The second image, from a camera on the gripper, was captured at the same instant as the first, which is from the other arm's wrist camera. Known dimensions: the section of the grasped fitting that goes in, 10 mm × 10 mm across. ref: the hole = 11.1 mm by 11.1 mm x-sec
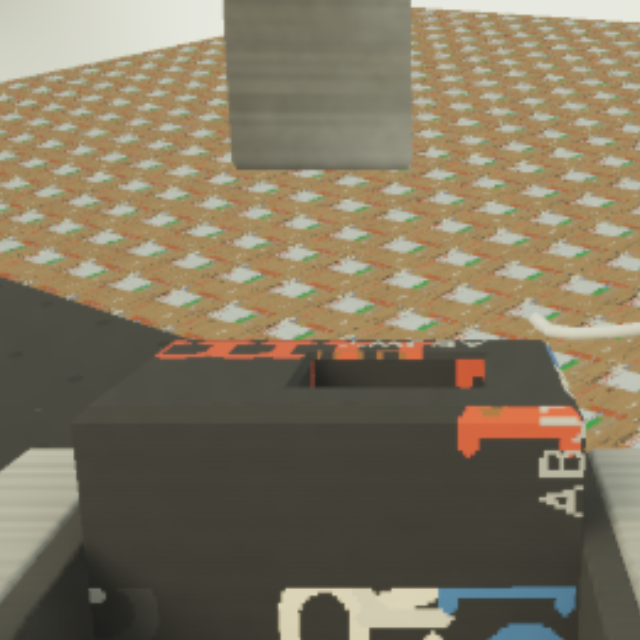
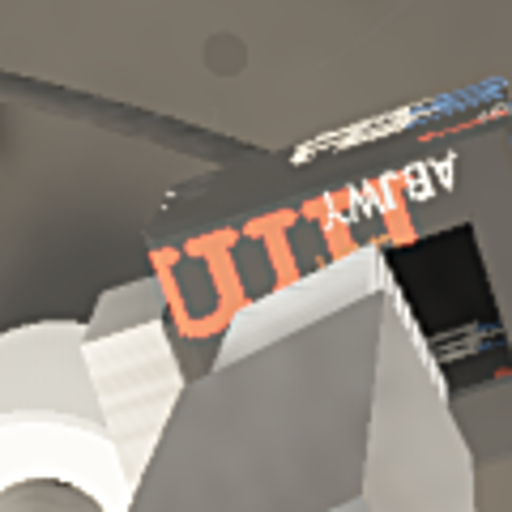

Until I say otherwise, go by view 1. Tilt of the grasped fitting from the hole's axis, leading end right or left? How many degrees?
0°
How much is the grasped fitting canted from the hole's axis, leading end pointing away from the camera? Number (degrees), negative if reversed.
-1
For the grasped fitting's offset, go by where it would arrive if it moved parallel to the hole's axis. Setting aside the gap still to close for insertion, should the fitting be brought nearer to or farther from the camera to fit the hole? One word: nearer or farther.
nearer
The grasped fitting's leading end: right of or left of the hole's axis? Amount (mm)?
left, 4.2 mm
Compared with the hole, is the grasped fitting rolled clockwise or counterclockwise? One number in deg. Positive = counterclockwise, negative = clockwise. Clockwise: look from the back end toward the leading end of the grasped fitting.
9
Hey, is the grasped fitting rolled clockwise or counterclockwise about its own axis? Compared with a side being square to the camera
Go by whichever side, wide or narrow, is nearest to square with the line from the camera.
counterclockwise
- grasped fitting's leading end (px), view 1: [319, 168]
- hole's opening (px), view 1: [394, 368]
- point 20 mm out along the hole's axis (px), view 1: [388, 6]
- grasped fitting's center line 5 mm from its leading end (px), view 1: [316, 77]
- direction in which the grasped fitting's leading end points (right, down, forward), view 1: [0.00, 0.94, 0.33]
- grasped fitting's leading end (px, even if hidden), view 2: [341, 345]
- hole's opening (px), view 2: [419, 322]
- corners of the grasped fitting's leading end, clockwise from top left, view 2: [241, 311], [372, 245], [439, 377], [311, 440]
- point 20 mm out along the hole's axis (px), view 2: [418, 397]
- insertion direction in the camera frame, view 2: [-0.03, -0.41, 0.91]
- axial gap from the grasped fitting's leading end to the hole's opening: 11.5 mm
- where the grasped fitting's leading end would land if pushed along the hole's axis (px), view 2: [347, 305]
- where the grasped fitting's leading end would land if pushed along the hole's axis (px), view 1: [326, 360]
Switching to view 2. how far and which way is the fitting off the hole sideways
5.0 mm left
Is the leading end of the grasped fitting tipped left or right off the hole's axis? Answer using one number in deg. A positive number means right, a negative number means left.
0
